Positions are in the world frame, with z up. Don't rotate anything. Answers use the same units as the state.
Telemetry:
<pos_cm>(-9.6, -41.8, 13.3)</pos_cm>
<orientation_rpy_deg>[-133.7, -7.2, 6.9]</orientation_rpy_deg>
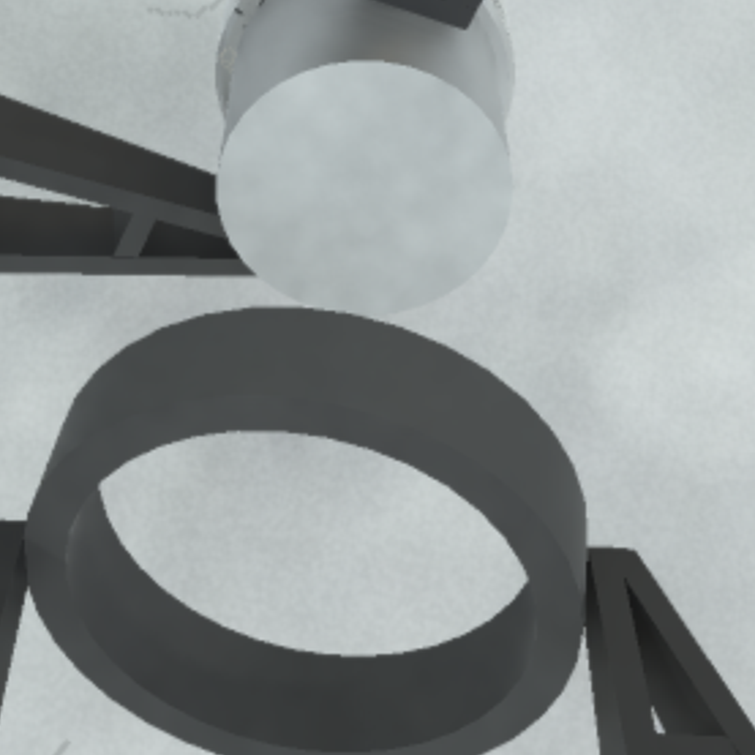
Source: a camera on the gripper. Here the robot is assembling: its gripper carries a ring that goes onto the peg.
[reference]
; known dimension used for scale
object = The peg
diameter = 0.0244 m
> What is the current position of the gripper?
(-9.6, -41.8, 13.3)

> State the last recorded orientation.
[-133.7, -7.2, 6.9]

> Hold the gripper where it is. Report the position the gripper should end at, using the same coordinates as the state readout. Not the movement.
(-9.6, -41.8, 13.3)
